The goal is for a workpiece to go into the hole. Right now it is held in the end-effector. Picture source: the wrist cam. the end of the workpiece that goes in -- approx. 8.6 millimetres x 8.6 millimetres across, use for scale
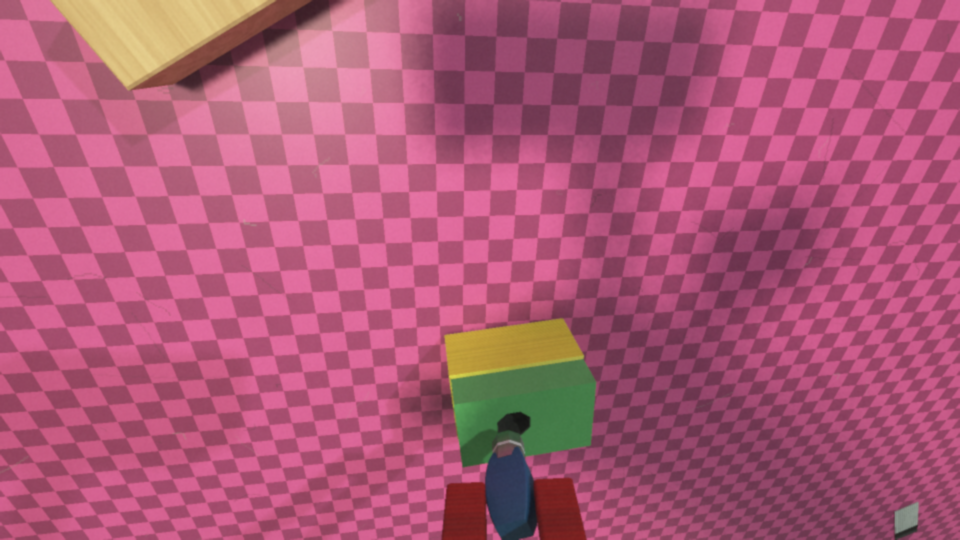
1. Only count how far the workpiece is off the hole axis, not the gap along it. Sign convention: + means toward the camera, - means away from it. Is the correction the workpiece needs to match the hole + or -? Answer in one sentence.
The correction is -.
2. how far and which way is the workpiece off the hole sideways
3.1 mm left
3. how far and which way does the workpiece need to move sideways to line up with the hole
3.1 mm right
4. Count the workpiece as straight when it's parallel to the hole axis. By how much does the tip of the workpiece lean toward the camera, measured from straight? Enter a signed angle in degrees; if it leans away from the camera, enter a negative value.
-5°
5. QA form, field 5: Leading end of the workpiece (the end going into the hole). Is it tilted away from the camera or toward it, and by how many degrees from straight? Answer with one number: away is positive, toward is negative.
5°
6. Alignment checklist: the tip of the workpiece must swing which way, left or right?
left
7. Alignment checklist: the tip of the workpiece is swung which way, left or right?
right
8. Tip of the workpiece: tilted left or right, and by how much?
Right by 7°
